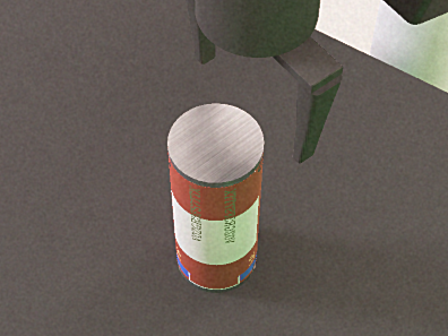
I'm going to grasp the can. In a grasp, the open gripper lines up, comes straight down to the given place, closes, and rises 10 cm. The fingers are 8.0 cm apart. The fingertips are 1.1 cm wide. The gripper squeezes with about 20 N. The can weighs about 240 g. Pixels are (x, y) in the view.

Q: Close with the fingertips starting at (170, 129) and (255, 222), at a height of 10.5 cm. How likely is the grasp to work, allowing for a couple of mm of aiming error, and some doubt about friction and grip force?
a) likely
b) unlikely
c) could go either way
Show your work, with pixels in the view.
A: Way in: clear.
The fingers overlap it by 2.9 cm from their tips.
Width at the pads: 5.2 cm
Once gripped, the pads press on it head-on.
Weight: about 240 g
Center of mass: (216, 205), 0.3 cm horizontally from the middle of where it's gripped
The pads can hold that.
Answer: a
